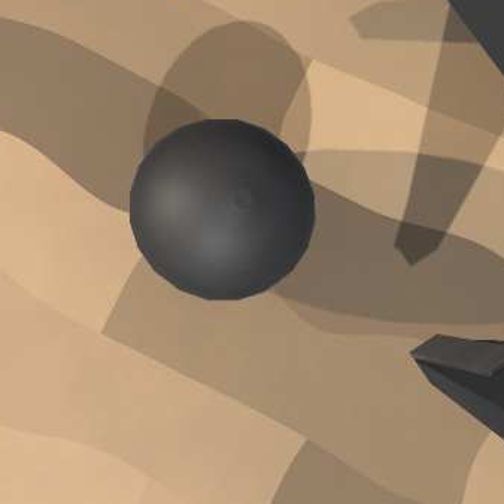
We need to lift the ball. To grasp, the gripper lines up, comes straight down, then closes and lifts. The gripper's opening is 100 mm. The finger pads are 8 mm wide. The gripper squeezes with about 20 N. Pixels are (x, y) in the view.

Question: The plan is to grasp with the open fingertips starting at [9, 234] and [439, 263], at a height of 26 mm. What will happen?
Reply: It's held firmly, and lifts cleanly.
